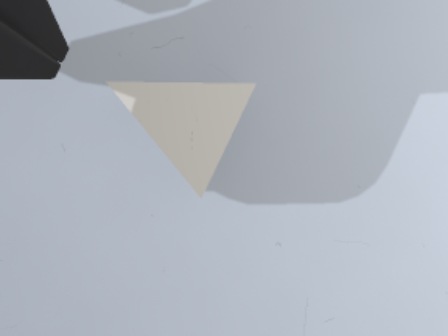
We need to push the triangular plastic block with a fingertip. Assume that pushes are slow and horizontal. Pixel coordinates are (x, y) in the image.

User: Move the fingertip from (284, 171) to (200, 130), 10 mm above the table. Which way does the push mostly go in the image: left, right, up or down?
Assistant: left

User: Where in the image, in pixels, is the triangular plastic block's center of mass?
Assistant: (186, 122)

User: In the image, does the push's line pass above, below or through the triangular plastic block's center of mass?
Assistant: Through it

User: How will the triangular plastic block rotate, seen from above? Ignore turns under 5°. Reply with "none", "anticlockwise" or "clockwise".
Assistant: none
